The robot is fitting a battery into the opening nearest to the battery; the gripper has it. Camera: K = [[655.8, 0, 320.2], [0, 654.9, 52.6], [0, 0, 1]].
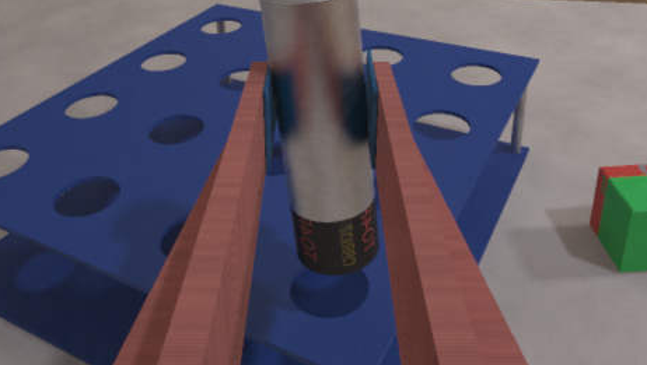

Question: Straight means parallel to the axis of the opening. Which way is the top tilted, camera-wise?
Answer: Away from the camera.
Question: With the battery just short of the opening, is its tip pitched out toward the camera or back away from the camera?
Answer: Out toward the camera
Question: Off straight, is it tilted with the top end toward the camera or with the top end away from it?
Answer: Top away
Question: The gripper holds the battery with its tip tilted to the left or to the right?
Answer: The tip is tilted to the right.
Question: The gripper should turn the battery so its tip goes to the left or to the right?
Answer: So the tip goes to the left.
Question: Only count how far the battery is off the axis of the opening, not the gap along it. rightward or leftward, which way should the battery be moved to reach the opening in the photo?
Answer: leftward
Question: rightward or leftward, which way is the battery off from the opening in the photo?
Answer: rightward
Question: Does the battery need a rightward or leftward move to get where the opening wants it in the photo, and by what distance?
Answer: Leftward, 2.8 mm
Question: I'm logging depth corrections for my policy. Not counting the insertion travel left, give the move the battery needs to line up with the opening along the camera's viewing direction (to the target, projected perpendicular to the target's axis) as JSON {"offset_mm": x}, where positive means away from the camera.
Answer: {"offset_mm": 3.7}
